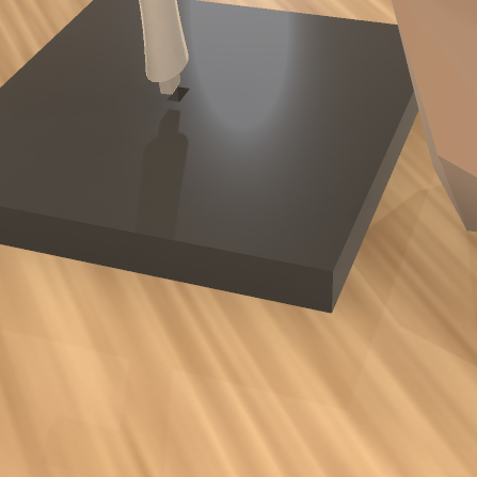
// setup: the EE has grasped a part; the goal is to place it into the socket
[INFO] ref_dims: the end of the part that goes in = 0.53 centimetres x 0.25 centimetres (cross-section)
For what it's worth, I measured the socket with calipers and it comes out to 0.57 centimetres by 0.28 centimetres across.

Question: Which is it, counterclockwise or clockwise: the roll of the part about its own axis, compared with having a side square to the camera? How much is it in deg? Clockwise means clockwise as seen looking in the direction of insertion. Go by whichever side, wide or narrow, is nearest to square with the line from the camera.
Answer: Clockwise, 24°

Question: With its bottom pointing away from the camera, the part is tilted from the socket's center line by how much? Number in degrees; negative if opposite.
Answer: 2

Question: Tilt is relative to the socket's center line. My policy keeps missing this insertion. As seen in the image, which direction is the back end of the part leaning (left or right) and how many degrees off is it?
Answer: Left, 3 degrees

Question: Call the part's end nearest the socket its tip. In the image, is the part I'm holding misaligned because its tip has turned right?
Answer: Yes

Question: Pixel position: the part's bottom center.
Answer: (170, 87)

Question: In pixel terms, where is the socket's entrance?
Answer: (178, 94)

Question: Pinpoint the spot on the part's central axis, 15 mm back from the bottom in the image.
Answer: (160, 19)

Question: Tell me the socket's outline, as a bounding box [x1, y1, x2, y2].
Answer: [166, 86, 190, 101]

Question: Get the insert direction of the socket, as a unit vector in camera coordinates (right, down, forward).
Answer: [0.04, 0.76, 0.65]

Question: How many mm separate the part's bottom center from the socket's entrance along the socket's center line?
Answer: 2.8 mm

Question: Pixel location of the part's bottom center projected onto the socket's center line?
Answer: (177, 82)

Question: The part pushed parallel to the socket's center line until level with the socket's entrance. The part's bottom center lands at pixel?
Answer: (171, 99)

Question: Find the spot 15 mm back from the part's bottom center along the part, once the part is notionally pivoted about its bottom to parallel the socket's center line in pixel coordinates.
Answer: (164, 18)

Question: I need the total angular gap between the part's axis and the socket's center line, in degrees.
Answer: 3°
